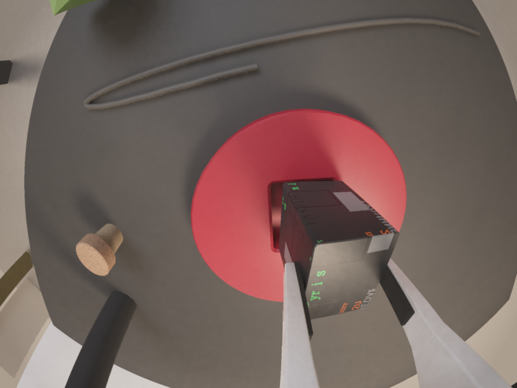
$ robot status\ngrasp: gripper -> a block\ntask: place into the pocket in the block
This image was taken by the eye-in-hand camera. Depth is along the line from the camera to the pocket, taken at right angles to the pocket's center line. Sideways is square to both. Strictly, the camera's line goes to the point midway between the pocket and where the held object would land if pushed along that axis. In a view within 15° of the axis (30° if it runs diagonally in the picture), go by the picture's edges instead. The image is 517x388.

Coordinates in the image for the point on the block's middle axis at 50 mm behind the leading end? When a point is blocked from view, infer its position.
(340, 271)
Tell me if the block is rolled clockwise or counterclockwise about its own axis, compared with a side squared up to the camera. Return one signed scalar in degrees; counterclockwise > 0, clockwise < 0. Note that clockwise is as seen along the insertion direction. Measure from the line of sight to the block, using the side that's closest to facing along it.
-32
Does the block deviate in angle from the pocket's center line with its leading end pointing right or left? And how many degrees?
Left, 5 deg
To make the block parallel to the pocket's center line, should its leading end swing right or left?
Right
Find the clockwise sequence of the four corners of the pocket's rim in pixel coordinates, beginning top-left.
(270, 184), (336, 180), (328, 245), (273, 250)
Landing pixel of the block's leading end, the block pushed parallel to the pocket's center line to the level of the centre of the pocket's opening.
(309, 215)
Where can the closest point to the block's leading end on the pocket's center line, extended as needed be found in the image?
(304, 221)
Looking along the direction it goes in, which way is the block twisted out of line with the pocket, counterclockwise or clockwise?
It's twisted 4° clockwise out of line.
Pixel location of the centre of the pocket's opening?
(303, 218)
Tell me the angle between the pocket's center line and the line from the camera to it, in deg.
34 deg
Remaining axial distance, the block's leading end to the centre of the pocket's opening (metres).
0.003 m
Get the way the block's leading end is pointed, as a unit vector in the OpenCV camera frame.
[-0.09, -0.41, 0.91]
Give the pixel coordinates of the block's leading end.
(310, 217)
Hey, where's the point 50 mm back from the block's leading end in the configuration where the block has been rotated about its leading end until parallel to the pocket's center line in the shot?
(331, 273)
